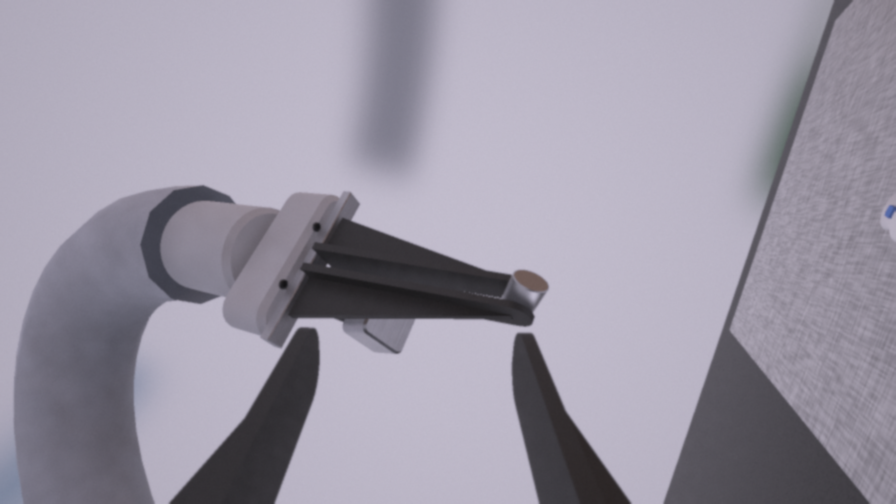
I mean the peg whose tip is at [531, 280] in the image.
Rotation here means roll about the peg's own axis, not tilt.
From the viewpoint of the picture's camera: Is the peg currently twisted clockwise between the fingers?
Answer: Yes
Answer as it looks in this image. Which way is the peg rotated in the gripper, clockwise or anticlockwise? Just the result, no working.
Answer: Clockwise
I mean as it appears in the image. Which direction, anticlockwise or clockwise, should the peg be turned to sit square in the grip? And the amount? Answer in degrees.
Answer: 4.4° anticlockwise
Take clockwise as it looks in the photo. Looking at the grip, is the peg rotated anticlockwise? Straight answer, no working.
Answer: No
